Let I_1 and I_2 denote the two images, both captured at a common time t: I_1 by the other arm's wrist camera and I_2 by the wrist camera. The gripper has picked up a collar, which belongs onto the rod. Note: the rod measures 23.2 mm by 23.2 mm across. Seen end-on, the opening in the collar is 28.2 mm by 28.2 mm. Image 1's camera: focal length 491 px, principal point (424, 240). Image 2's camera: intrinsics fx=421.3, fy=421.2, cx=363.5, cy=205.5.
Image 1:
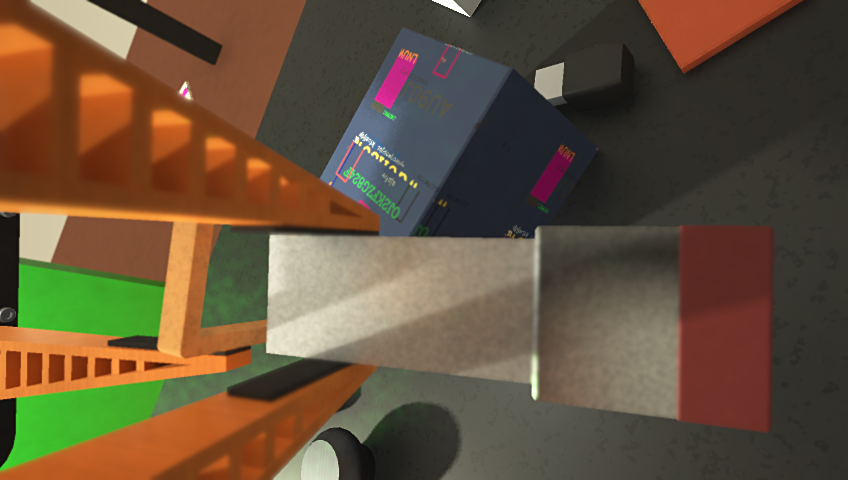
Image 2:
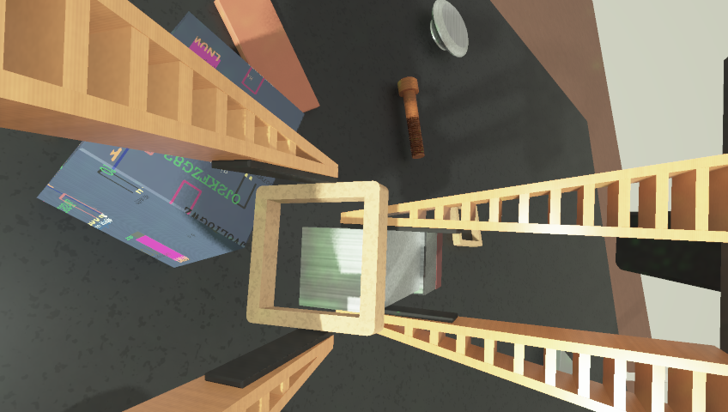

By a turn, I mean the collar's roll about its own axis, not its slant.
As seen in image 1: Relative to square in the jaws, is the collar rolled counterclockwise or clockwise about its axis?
Clockwise
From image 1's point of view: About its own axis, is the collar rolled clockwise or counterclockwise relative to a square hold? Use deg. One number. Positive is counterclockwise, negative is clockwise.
-2
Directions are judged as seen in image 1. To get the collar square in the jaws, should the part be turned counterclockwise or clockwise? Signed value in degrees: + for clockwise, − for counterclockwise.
-2
